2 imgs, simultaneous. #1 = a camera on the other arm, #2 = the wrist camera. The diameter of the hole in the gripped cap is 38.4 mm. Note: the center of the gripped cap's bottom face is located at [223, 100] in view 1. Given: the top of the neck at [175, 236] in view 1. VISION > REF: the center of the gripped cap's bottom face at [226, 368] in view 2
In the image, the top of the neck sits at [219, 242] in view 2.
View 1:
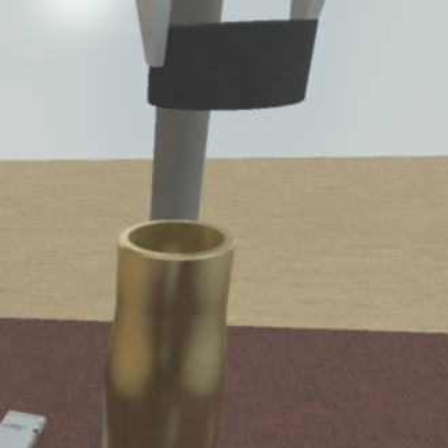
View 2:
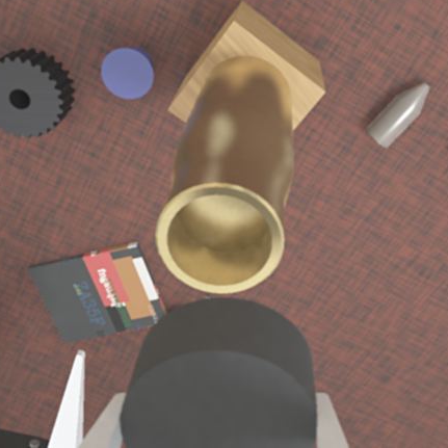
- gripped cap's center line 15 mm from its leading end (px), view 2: [220, 418]
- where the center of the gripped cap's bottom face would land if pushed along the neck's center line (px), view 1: [207, 244]
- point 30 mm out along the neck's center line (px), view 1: [184, 136]
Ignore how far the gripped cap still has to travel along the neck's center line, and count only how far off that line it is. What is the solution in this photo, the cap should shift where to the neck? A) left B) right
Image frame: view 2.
A
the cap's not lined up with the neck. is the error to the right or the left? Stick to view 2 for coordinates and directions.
to the right
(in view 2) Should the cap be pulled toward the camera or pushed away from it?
pulled
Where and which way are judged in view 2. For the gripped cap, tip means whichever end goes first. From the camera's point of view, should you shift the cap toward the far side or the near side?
The near side
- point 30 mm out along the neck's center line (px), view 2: [207, 306]
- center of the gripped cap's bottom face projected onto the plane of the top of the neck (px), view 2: [238, 271]
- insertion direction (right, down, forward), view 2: [-0.01, -0.41, 0.91]
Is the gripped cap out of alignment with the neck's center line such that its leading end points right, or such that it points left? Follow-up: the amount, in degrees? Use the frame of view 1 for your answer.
0°
